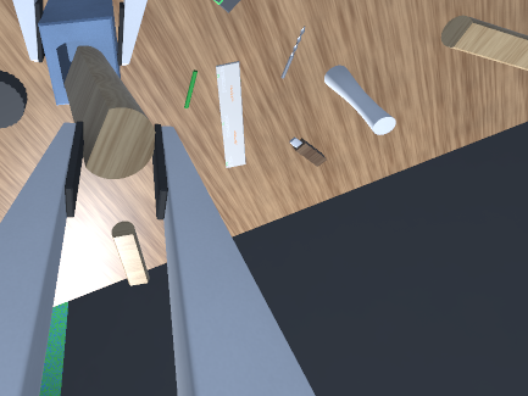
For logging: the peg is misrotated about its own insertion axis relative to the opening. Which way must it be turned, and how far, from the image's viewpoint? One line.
counterclockwise 29 degrees

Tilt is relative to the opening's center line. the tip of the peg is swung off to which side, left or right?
left

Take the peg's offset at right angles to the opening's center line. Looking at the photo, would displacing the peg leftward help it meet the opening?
Yes

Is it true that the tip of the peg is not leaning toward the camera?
Yes

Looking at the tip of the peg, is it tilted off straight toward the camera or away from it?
Away

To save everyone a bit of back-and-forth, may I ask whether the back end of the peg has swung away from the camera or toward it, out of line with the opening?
Toward
